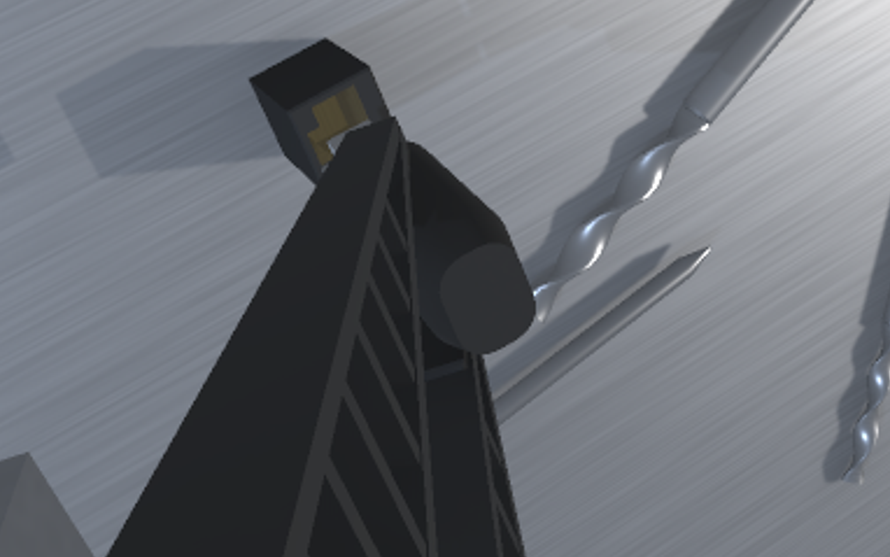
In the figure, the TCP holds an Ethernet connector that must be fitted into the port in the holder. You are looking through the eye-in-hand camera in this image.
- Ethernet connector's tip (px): (362, 163)
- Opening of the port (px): (348, 131)
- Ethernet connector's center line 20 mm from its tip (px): (411, 216)
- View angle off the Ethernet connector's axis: 28°
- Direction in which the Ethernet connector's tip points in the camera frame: [-0.36, -0.29, 0.89]
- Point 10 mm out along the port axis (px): (373, 150)
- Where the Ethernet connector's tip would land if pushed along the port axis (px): (334, 141)
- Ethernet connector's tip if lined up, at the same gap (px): (376, 153)
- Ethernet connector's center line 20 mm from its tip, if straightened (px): (419, 211)

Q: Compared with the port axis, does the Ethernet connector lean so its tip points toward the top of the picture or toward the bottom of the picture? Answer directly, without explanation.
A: Up

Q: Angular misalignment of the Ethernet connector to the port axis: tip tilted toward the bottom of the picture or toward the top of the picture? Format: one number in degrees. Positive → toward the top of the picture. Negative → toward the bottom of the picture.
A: +2

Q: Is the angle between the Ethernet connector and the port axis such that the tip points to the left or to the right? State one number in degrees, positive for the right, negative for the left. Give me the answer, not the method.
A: +3

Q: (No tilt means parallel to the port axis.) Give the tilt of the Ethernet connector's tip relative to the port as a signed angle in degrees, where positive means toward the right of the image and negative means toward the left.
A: +3°

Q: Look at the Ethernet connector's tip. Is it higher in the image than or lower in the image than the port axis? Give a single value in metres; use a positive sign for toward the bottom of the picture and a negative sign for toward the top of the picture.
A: +0.0013

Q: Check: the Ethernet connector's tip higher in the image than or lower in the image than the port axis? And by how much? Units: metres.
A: 0.0013 m lower
